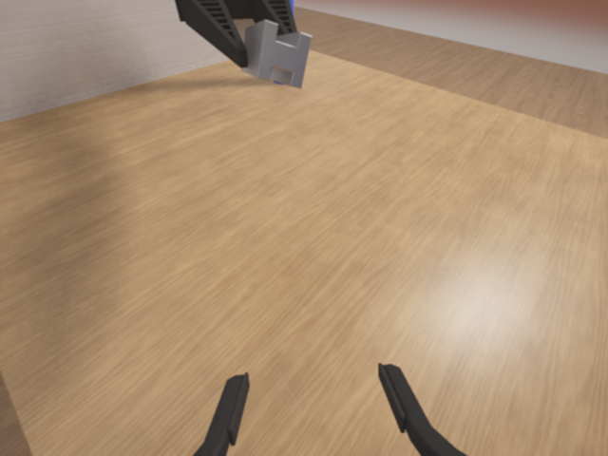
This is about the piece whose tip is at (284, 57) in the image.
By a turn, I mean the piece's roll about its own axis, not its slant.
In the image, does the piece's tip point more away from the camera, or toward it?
Toward
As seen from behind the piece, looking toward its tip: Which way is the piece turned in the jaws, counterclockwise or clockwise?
Counterclockwise
